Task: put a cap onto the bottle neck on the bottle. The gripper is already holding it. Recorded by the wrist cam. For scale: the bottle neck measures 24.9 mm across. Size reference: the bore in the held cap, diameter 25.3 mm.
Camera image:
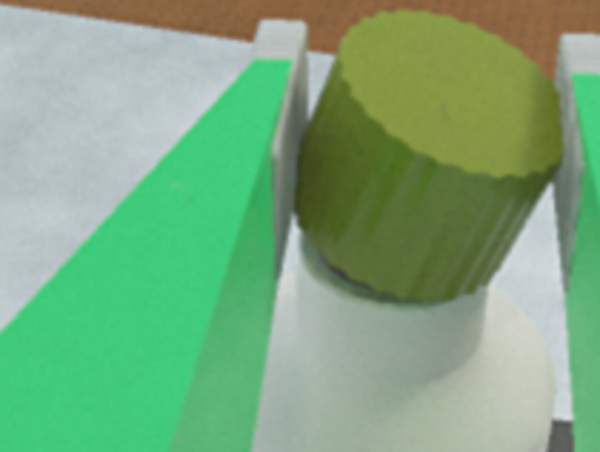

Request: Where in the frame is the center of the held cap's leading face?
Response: (397, 212)
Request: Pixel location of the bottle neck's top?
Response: (395, 239)
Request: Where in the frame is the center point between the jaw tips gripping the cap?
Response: (430, 86)
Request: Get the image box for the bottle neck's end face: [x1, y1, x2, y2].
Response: [301, 182, 489, 304]
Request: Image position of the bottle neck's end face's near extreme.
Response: (391, 303)
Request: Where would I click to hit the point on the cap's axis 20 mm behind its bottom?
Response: (457, 91)
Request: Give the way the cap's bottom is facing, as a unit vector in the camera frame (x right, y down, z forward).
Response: [-0.35, 0.73, 0.58]
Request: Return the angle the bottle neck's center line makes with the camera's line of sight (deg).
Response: 50°
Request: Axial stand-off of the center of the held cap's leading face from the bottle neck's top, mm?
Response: 4.4 mm
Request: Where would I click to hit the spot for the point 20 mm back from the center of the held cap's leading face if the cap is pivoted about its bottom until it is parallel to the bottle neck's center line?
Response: (407, 76)
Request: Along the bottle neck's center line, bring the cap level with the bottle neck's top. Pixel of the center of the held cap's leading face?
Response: (395, 239)
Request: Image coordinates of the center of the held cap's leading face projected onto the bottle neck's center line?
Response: (397, 212)
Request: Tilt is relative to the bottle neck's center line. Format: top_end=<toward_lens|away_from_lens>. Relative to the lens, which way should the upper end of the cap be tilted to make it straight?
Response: top_end=away_from_lens
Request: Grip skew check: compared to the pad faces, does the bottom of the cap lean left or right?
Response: left
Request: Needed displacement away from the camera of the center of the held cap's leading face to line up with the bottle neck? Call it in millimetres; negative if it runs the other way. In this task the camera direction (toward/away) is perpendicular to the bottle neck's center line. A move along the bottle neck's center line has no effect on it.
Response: 0.0
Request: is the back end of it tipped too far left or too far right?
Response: right
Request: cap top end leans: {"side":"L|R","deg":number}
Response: {"side":"R","deg":17}
